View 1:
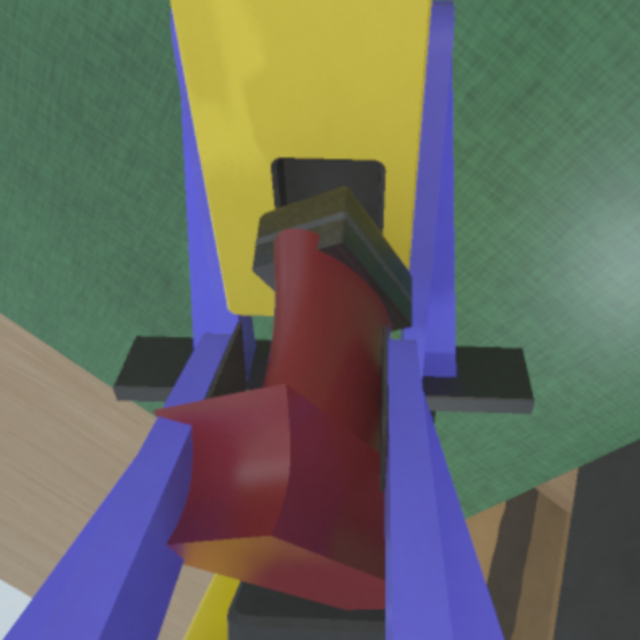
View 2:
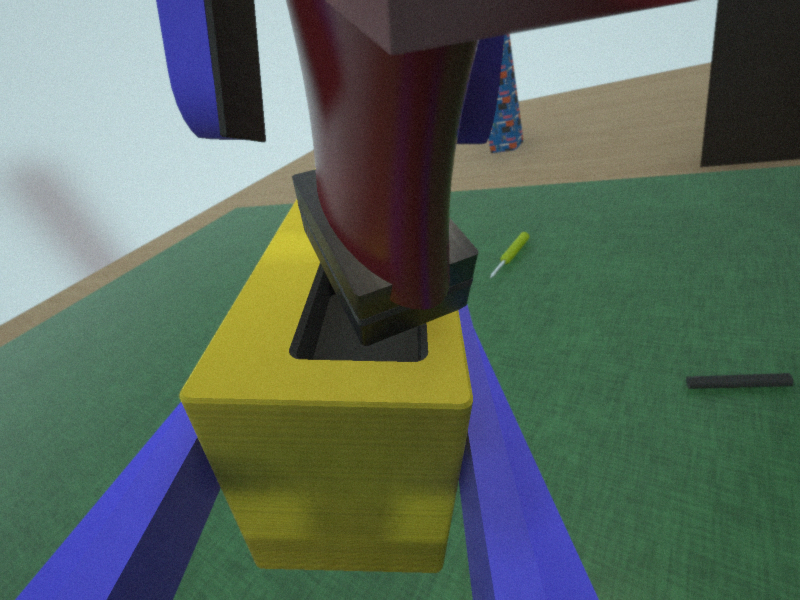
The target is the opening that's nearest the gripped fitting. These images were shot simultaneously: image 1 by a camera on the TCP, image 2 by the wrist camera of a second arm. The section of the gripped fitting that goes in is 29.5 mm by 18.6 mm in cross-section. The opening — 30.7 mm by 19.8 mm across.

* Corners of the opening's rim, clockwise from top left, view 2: [326, 256], [418, 258], [422, 357], [293, 354]
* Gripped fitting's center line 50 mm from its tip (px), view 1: [324, 492]

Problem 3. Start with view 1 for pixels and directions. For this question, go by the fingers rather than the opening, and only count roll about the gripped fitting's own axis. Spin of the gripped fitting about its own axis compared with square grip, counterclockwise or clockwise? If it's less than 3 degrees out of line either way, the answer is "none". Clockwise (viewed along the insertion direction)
Counterclockwise
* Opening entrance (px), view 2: [366, 298]

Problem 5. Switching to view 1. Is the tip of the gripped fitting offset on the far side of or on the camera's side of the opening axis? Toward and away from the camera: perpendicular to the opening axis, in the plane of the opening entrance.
Camera's side
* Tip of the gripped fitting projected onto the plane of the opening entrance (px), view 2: [380, 295]
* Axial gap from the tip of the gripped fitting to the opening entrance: 5.7 mm
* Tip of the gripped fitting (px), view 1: [340, 244]
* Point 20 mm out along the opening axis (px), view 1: [322, 296]
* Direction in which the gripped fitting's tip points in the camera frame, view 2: [-0.01, 0.63, 0.77]

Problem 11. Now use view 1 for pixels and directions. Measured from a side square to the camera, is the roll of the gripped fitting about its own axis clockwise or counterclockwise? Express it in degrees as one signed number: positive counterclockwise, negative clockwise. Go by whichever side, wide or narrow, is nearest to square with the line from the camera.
31
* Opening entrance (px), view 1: [329, 231]

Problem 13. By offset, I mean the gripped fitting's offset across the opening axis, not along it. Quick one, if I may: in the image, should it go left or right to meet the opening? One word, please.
left

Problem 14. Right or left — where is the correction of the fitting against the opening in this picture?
Left
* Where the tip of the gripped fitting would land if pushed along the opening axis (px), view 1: [342, 227]

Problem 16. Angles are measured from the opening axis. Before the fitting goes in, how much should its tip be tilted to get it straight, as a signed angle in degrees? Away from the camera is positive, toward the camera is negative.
+15°

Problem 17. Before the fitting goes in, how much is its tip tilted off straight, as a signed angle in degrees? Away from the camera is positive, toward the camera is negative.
-15°

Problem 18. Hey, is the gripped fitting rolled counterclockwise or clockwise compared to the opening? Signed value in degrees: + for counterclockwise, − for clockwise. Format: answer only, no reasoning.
27

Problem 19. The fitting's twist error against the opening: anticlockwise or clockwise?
The twist error is anticlockwise.
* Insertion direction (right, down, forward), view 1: [0.03, -0.73, 0.68]
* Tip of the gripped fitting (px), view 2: [379, 269]
